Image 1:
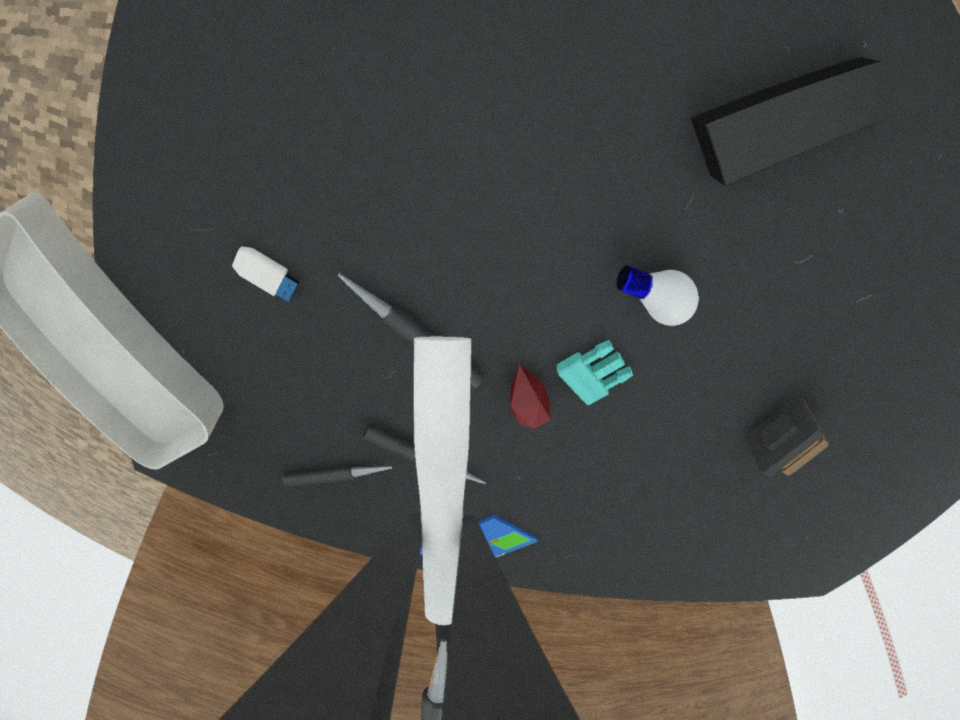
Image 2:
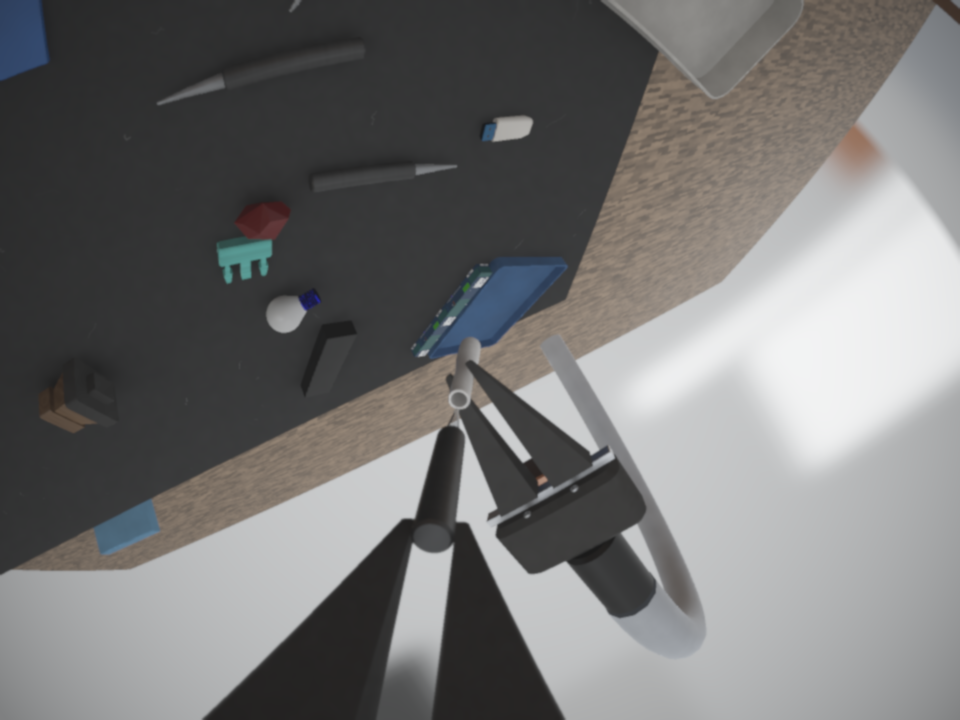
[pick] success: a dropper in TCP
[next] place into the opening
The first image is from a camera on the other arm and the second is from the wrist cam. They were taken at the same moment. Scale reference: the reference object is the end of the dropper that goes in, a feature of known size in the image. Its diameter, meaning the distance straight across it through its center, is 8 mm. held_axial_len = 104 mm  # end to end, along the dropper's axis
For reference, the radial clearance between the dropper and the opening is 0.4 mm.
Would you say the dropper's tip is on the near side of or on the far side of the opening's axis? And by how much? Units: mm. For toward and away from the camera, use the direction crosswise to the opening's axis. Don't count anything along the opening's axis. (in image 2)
near side, 0.2 mm
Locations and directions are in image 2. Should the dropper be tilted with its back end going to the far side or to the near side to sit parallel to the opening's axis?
far side
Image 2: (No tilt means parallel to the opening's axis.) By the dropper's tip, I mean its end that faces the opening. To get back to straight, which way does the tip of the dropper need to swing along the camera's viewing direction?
Toward the camera
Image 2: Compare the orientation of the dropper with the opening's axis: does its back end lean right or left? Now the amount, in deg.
0°
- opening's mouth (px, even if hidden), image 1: (443, 614)
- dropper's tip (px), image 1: (443, 640)
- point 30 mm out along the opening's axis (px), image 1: (445, 674)
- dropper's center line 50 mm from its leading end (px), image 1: (436, 715)
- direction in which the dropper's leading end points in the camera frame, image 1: [0.12, -0.98, -0.18]
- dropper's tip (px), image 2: (456, 409)
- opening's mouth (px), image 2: (458, 399)
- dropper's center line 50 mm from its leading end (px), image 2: (447, 454)
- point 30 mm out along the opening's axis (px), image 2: (453, 427)
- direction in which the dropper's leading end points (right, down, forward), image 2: [0.01, -0.23, 0.97]
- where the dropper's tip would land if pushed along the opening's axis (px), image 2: (458, 399)
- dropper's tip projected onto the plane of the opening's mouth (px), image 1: (443, 613)
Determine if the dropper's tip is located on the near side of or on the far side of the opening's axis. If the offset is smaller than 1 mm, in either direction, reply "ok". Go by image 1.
ok
